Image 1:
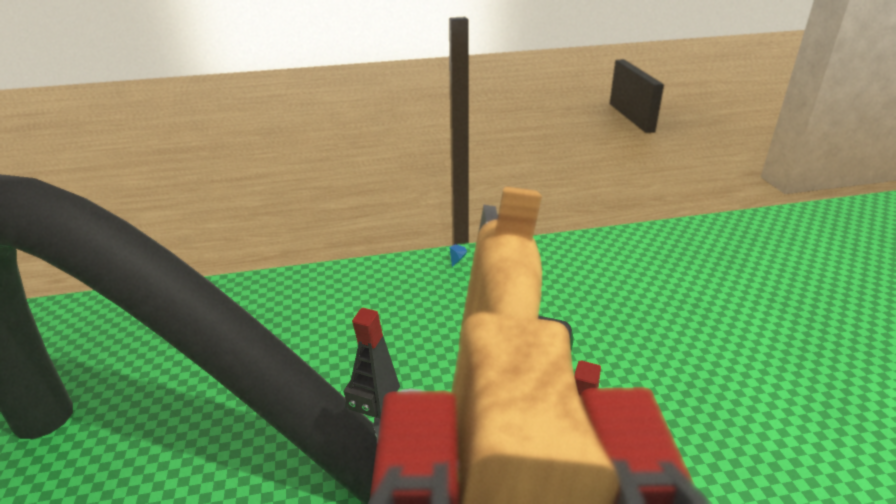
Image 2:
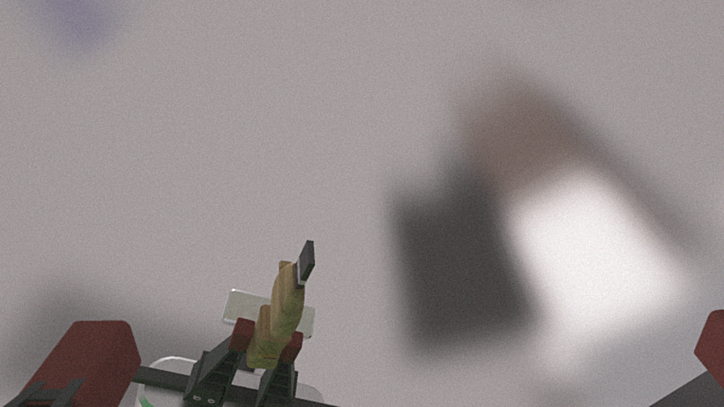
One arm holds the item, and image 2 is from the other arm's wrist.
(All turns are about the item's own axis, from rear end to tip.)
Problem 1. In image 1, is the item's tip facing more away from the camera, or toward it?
Away

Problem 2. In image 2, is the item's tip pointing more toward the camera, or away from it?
Toward

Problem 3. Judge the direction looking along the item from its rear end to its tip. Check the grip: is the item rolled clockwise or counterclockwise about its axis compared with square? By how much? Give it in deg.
Clockwise, 9°

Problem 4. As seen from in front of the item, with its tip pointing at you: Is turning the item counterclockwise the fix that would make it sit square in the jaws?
No

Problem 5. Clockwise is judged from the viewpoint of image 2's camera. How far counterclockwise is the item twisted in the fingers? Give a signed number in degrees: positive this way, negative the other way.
9
